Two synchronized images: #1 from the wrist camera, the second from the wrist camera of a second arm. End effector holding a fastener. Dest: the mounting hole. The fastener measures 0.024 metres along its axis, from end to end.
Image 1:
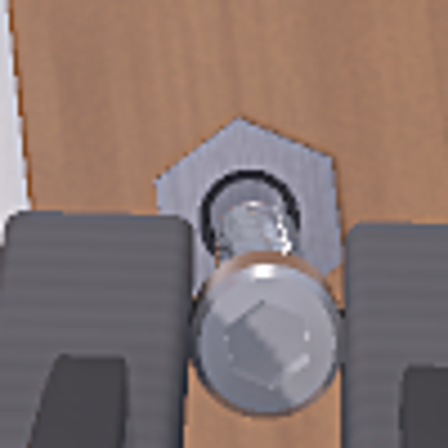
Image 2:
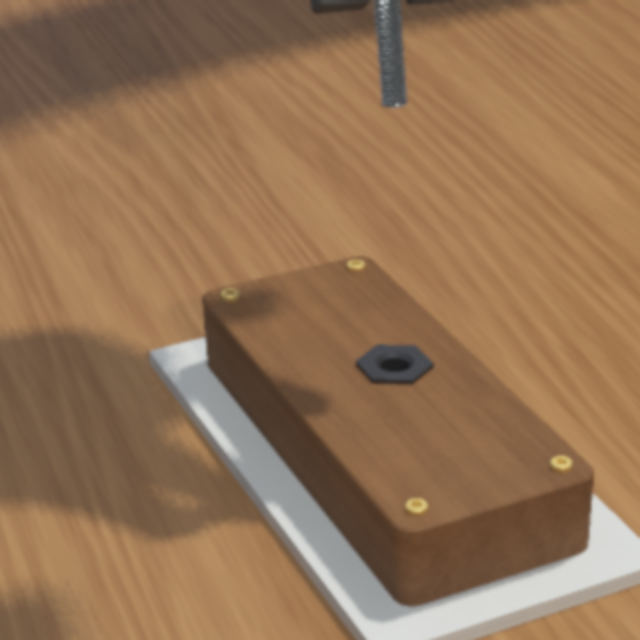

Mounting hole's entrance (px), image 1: [249, 220]
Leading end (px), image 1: [256, 241]
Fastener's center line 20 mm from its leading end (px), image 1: [265, 323]
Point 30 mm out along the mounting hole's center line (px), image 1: [252, 235]
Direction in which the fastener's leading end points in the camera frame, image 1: [-0.06, -0.03, 1.00]
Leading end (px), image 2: [394, 104]
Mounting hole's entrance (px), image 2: [394, 361]
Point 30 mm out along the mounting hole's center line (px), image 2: [394, 225]
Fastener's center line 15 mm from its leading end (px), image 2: [388, 20]
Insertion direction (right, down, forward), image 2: [-0.01, 0.82, 0.57]
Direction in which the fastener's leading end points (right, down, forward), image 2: [0.06, 0.90, 0.44]
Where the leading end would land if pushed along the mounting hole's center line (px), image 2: [395, 363]
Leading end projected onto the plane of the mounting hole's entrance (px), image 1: [248, 212]
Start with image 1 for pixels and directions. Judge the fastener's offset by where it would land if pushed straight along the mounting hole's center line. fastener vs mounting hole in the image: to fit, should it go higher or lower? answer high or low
low
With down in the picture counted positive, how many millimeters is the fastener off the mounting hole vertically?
-1 mm
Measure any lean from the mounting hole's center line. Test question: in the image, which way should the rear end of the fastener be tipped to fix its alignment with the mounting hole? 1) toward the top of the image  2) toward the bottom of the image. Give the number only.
1
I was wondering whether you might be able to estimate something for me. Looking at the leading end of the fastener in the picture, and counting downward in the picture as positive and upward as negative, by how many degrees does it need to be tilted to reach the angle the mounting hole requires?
+10°
